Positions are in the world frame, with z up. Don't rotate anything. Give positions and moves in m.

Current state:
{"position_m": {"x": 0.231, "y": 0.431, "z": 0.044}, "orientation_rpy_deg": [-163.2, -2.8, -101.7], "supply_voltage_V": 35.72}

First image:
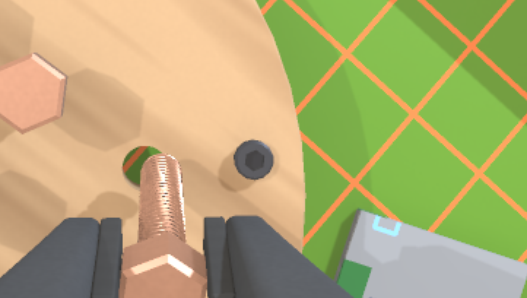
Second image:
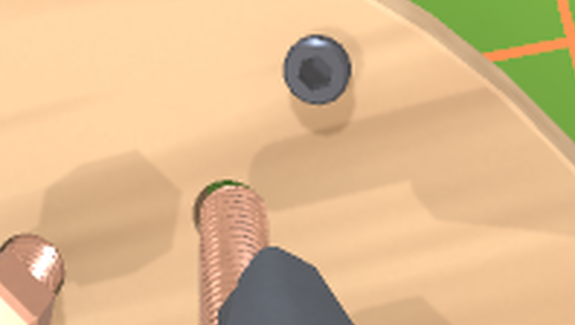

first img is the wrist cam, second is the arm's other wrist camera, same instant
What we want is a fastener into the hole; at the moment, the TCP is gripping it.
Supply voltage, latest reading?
35.72 V
